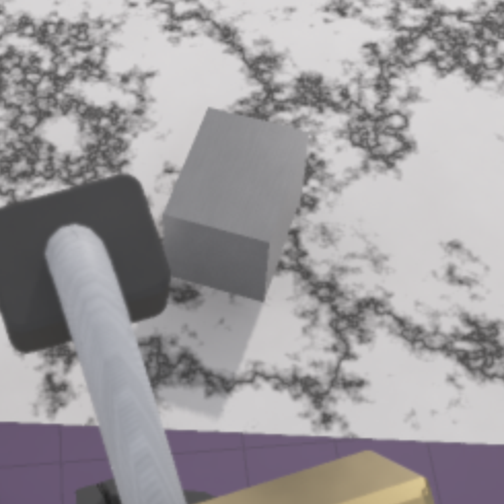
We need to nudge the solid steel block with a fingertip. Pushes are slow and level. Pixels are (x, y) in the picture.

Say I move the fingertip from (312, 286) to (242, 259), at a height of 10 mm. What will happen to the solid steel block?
It slides, and turns clockwise by about 25° (seen from above).
